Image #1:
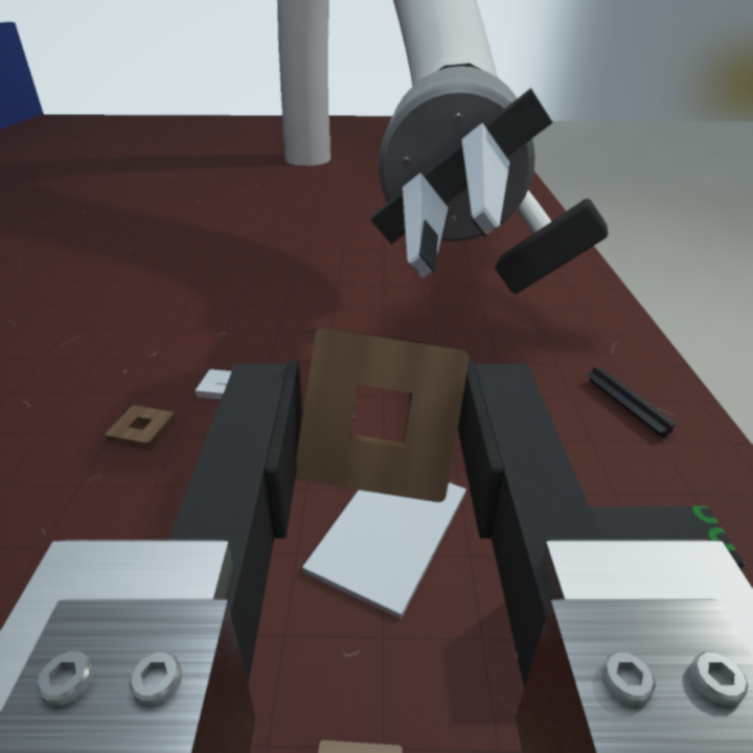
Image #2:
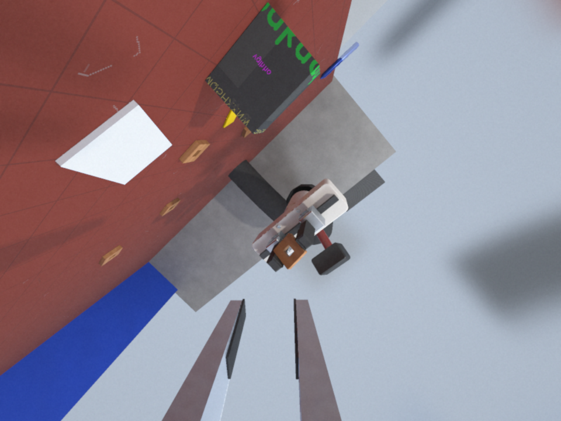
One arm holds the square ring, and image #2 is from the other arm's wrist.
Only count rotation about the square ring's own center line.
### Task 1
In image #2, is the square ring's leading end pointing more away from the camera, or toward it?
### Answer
toward
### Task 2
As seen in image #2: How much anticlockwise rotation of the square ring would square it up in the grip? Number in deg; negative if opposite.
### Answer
-9
